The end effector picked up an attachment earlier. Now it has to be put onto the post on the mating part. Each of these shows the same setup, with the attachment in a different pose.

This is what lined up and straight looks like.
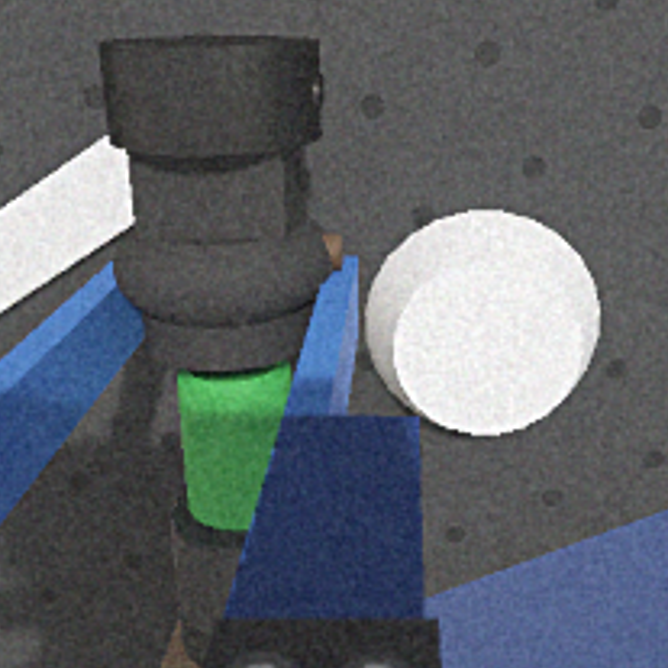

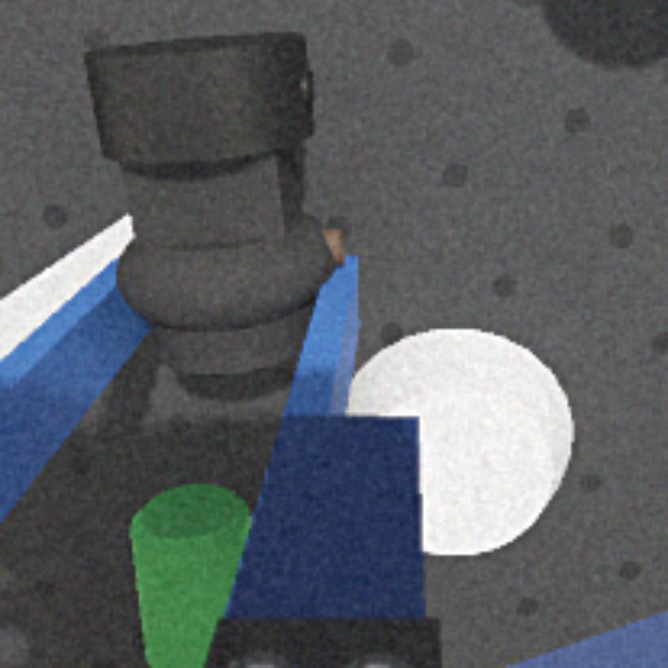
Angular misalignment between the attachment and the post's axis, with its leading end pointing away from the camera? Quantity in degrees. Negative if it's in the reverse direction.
0.5

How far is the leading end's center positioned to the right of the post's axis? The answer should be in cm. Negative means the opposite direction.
1.17

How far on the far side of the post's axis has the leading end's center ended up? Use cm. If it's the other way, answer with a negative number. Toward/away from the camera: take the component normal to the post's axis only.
1.03

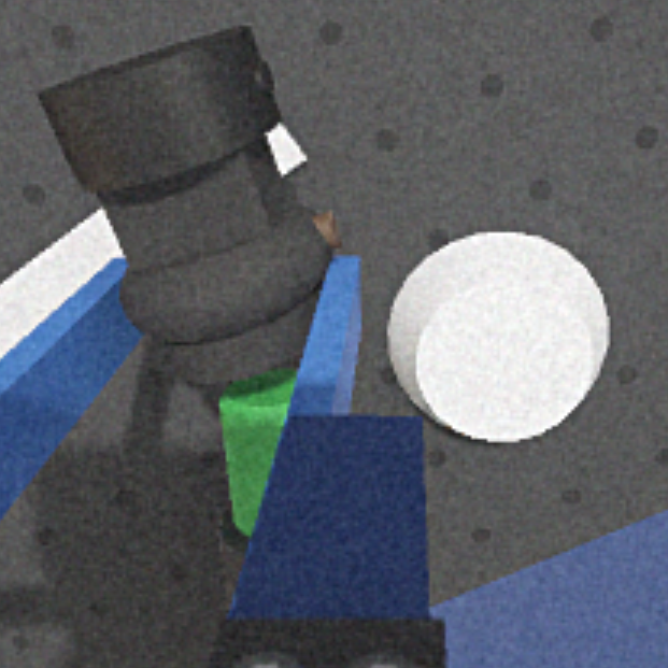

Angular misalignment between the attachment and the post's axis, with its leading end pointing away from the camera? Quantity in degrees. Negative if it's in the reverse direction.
1.3

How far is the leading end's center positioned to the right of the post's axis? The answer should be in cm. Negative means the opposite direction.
-0.18

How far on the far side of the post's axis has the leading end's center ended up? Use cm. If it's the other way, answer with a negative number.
-1.03

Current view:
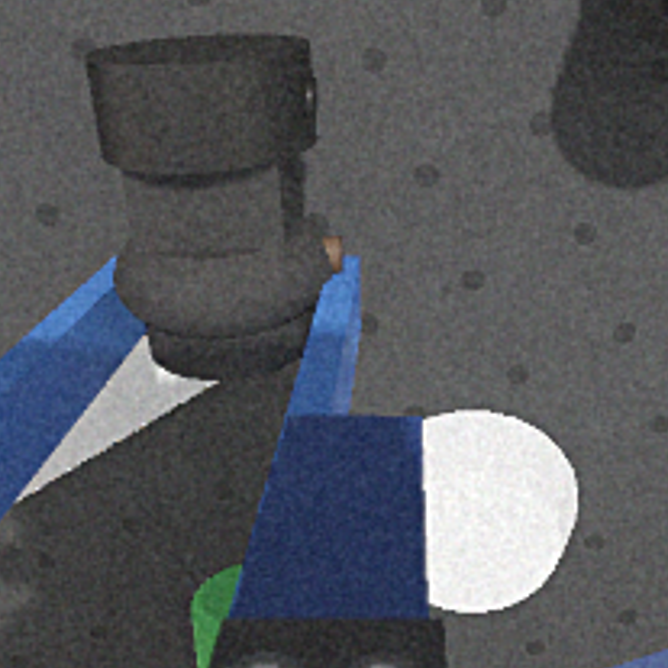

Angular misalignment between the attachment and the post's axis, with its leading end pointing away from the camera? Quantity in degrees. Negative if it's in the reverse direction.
1.3

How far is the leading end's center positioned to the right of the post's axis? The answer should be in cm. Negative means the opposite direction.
0.28

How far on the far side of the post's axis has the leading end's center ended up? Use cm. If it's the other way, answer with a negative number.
0.23

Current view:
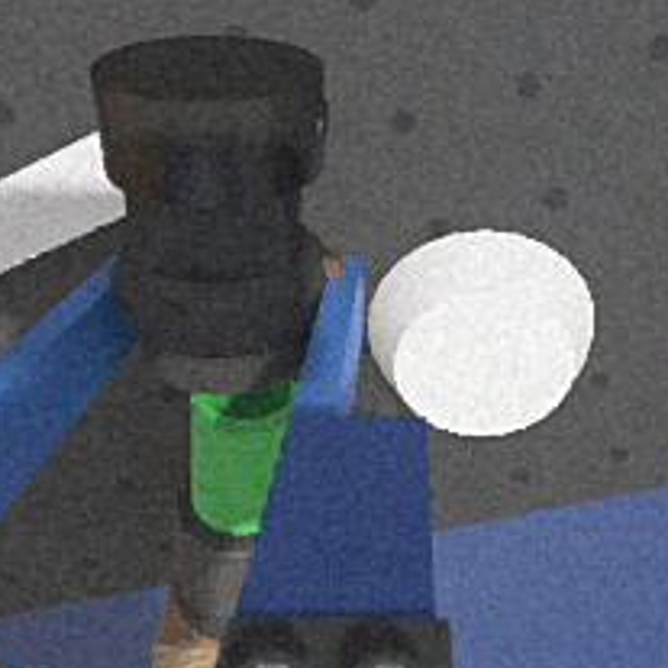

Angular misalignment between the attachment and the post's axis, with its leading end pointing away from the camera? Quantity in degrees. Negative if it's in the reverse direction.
-2.4

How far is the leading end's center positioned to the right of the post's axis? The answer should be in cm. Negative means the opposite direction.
-0.35

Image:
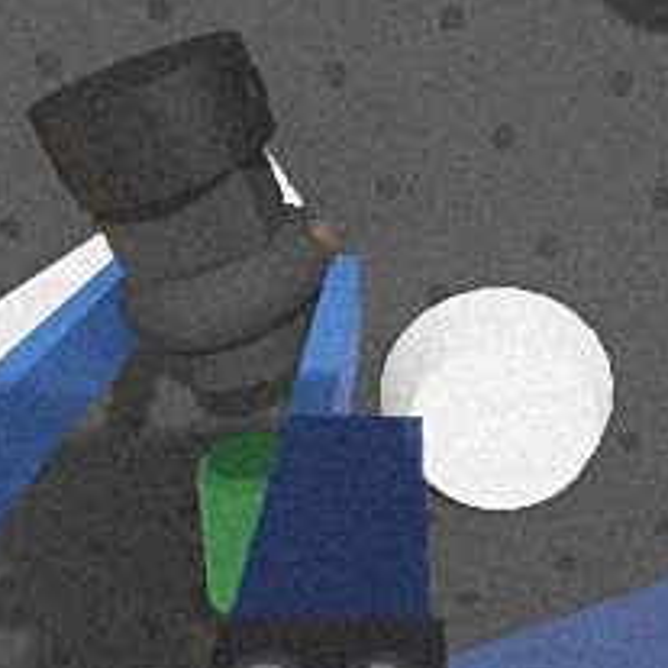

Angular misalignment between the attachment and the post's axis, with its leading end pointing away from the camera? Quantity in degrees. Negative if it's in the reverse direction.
5.4

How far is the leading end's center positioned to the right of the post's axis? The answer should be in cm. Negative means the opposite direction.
0.21

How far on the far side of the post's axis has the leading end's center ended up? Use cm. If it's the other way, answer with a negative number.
0.49

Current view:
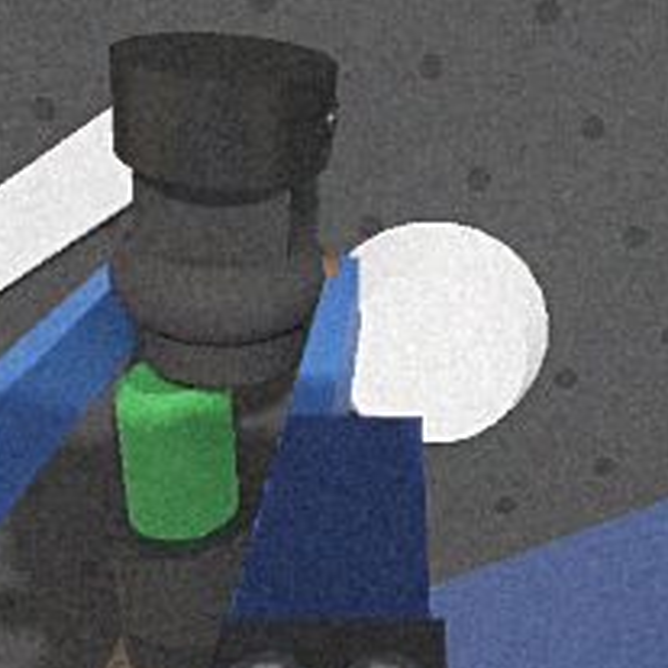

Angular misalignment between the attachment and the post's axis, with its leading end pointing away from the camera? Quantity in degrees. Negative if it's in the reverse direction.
8.6

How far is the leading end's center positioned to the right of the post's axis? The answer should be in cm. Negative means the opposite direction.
0.97

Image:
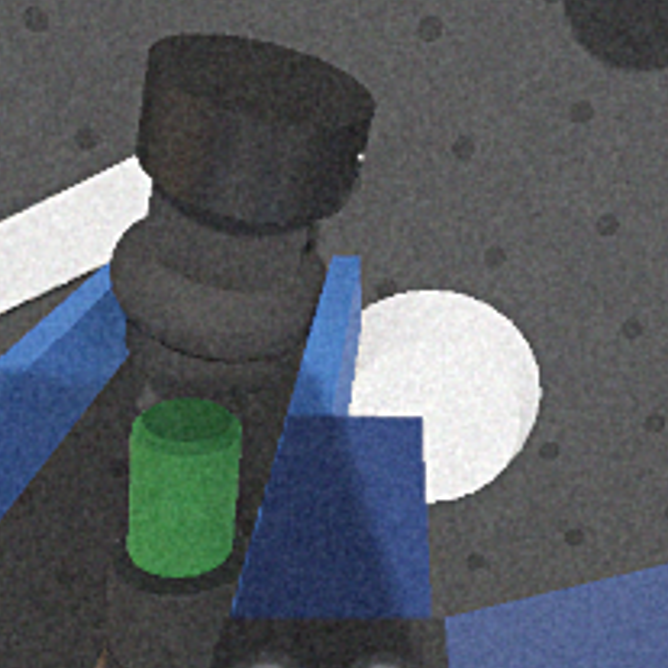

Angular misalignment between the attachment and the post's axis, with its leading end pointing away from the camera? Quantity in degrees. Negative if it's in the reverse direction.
13.6

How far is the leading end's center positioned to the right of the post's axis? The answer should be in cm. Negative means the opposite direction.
0.34

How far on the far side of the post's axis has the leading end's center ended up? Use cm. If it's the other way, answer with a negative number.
-0.34
